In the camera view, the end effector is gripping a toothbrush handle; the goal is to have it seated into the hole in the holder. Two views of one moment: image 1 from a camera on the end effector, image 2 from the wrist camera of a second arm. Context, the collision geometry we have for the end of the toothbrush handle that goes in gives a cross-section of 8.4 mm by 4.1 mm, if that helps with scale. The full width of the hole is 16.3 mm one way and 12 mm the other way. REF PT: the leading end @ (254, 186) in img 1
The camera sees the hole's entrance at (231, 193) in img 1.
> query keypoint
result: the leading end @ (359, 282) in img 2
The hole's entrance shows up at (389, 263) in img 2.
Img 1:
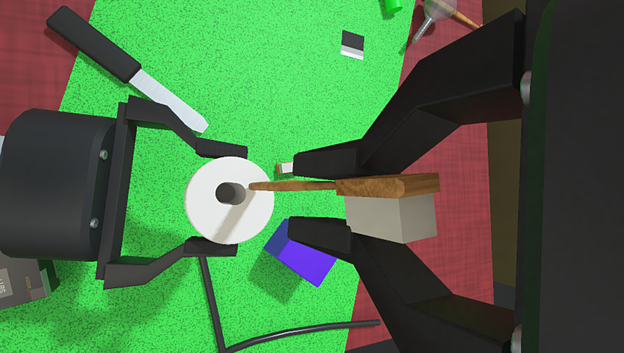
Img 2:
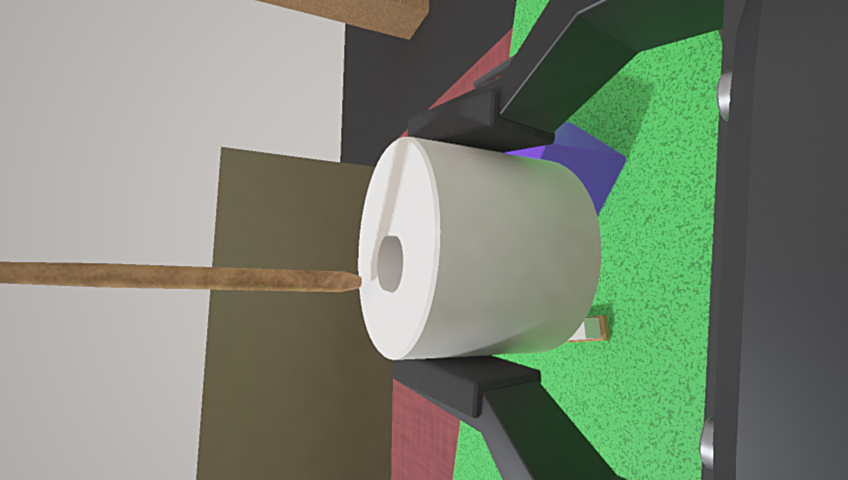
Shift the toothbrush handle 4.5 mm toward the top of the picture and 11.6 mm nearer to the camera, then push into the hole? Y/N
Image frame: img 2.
No. Tilt the toothbrush handle's back end 2 deg nearer to the camera, pivoting on its leading end. Turn it 12 deg clockwise, as seen from its back end. Then make that move, and push it straight in.
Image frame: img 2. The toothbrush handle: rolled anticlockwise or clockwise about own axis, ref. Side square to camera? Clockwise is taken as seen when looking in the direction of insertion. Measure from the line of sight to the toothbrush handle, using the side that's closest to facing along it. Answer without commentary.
Anticlockwise
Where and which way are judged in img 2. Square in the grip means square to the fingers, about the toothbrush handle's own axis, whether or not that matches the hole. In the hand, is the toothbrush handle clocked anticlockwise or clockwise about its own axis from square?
Anticlockwise
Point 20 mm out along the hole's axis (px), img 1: (237, 194)
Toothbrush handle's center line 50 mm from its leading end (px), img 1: (286, 185)
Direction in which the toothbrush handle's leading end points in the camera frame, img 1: [-0.42, 0.03, 0.91]
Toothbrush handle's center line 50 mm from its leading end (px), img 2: (102, 275)
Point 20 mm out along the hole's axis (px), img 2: (292, 258)
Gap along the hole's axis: 3.0 mm
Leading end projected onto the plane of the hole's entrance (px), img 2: (371, 282)
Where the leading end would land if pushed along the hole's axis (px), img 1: (252, 186)
